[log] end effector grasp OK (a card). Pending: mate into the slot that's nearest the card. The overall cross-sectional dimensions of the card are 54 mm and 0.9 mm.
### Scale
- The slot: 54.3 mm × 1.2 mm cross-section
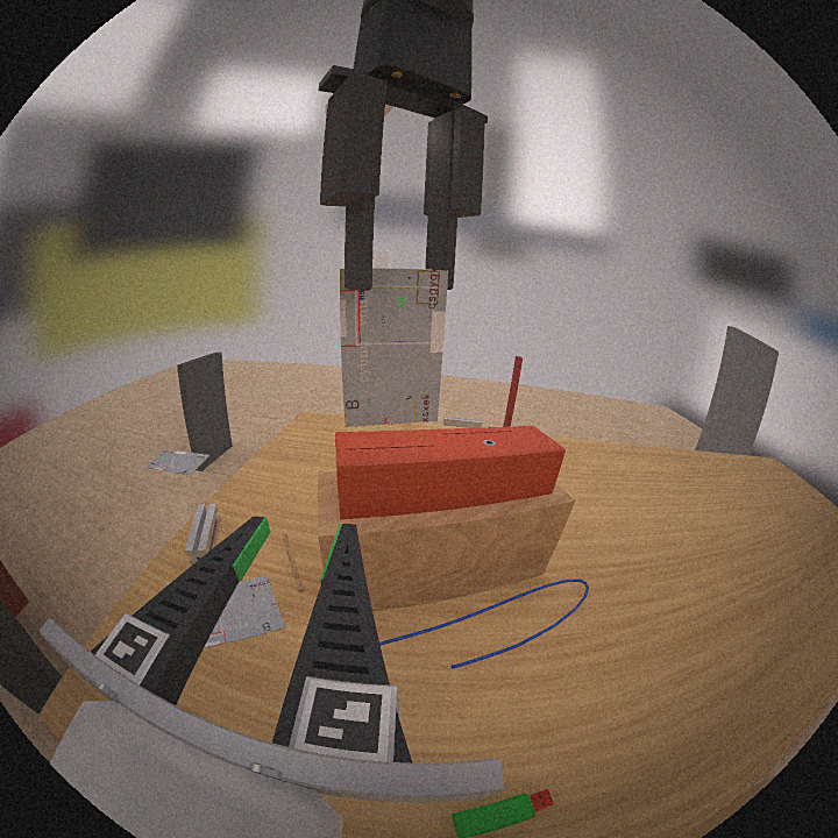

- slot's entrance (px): (390, 447)
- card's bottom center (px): (392, 423)
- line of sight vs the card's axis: 62°
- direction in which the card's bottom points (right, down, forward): [-0.05, 0.89, 0.46]
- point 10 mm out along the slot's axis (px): (391, 432)
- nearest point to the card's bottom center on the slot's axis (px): (392, 423)
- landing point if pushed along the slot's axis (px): (390, 447)
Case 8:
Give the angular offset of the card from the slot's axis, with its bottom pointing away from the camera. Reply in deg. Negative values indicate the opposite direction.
6
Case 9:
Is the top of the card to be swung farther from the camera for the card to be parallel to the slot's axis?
yes
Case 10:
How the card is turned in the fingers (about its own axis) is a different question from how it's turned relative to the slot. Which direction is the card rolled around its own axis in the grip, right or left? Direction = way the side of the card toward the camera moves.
left
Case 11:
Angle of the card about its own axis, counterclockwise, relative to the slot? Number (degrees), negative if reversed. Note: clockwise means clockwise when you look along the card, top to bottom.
-2
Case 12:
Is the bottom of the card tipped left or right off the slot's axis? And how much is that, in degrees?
3° right
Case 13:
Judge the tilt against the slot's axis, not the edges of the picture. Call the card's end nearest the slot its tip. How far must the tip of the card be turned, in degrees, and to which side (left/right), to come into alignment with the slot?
3 degrees, left
